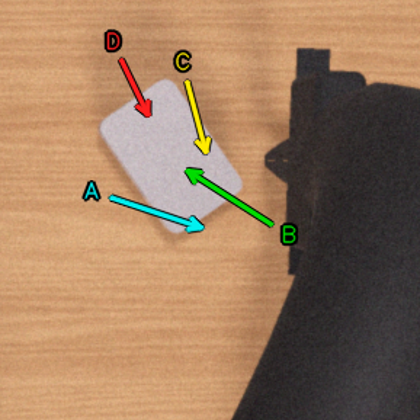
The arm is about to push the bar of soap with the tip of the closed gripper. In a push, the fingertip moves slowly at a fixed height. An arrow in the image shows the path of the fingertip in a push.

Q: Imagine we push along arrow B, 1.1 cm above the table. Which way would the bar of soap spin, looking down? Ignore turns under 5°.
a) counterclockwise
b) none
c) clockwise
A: b
